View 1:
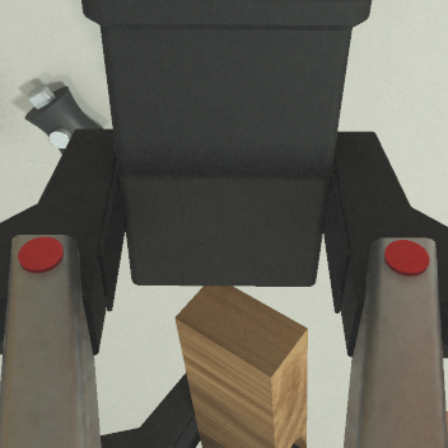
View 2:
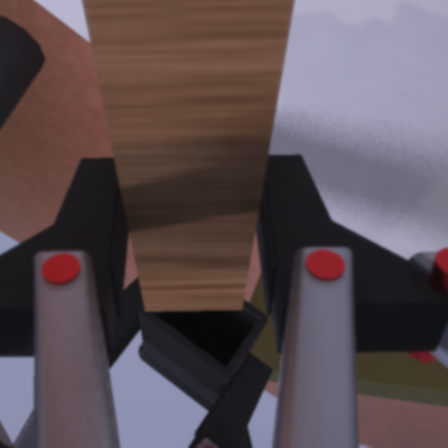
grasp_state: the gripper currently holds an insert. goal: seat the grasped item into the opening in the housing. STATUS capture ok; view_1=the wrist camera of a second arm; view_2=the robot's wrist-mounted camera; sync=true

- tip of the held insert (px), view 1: (240, 322)
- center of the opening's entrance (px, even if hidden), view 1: (224, 240)
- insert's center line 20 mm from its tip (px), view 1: (246, 385)
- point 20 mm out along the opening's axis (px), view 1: (223, 320)
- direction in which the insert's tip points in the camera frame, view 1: [-0.07, -0.75, -0.66]
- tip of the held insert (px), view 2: (193, 285)
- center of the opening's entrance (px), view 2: (203, 313)
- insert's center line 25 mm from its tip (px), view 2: (192, 228)
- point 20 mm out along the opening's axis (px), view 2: (208, 286)
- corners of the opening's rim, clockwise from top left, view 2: (181, 264), (258, 319), (226, 366), (147, 308)
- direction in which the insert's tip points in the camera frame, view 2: [0.02, 0.54, 0.84]
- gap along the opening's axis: 18.6 mm
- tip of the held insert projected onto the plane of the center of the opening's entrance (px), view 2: (189, 311)
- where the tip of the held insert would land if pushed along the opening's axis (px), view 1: (242, 247)
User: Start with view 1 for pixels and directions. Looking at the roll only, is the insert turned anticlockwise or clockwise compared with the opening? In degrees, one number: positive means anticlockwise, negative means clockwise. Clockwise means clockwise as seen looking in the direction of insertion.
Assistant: 37
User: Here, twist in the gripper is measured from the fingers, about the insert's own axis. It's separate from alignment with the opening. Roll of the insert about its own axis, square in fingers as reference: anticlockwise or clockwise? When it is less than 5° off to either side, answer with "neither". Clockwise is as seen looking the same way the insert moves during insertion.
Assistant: neither
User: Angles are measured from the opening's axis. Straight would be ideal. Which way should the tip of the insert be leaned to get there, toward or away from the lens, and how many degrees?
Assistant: Away from the lens, 2°
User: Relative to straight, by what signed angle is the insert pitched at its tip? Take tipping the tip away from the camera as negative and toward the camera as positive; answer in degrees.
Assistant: +2°
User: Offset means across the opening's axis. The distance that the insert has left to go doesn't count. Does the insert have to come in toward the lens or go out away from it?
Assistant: out
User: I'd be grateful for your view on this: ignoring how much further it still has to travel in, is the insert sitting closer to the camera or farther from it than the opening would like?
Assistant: closer
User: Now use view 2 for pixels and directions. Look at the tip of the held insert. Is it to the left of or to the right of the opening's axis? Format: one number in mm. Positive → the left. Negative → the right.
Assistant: 3.1
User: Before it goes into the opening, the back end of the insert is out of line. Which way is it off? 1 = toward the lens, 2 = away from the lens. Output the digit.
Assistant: 2
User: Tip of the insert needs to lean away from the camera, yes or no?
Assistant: Yes
